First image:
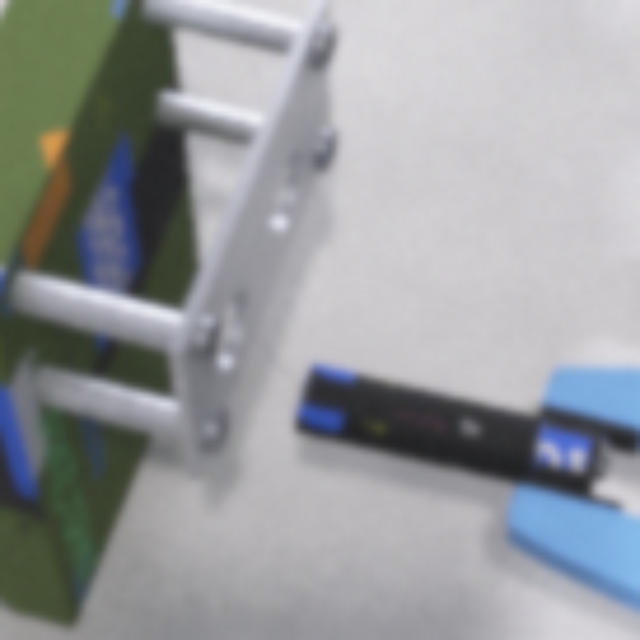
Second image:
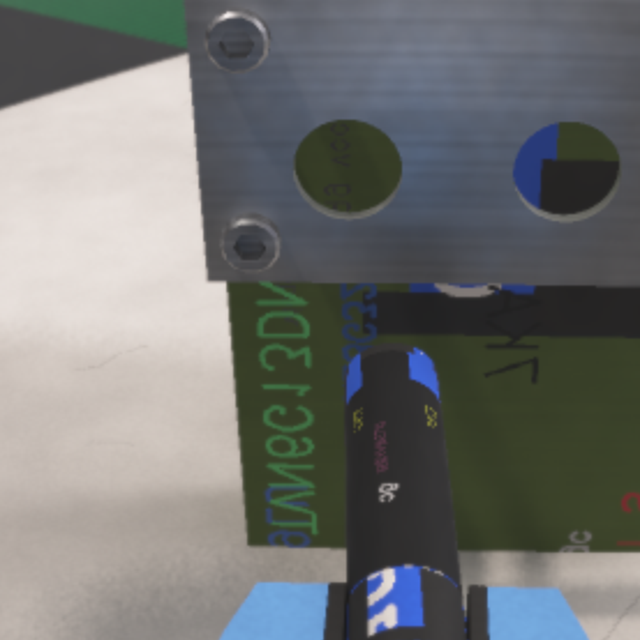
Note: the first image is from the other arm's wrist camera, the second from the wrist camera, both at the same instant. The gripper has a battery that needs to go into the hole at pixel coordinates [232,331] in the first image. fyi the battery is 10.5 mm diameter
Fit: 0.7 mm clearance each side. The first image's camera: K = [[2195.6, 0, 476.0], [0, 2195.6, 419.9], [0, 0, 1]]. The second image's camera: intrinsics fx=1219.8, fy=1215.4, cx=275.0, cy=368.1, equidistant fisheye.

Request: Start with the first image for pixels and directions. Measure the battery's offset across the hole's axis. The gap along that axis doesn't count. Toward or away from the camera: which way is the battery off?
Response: Away from the camera
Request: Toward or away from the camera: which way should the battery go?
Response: Toward the camera
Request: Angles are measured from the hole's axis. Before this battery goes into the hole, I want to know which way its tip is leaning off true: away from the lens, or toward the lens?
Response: Toward the lens
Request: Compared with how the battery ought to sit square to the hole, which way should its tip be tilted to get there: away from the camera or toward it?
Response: Away from the camera
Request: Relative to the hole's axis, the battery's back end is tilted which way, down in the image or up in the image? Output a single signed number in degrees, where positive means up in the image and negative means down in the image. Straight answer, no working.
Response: +2
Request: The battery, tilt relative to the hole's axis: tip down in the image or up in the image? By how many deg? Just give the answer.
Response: down, 2°
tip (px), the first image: (302, 397)
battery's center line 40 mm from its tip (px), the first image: (571, 460)
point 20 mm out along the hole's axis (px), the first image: (374, 368)
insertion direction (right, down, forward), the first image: [-0.96, -0.26, 0.09]
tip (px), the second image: (390, 379)
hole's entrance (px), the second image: (347, 170)
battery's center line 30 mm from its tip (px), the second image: (402, 569)
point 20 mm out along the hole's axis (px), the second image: (337, 254)
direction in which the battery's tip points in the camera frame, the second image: [0.04, -0.58, 0.81]
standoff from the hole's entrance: 7.8 mm
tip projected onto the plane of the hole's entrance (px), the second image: (392, 342)
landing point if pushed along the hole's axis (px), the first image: (250, 383)
